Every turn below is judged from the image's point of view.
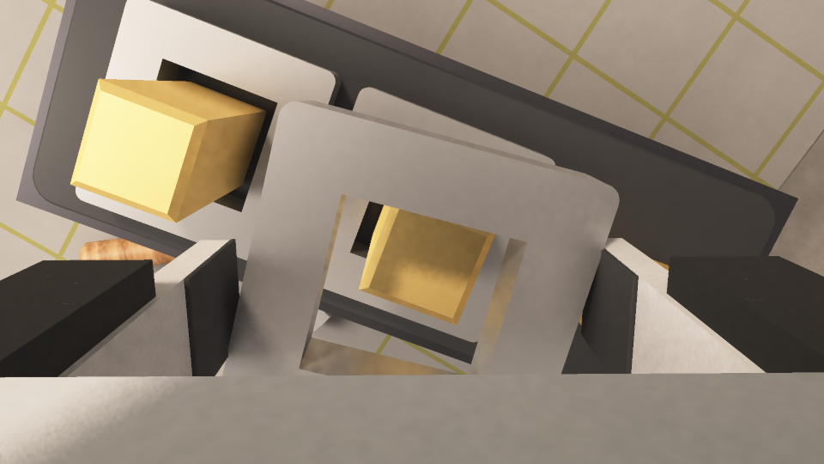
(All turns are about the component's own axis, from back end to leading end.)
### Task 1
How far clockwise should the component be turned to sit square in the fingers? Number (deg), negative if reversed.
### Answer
-15.2
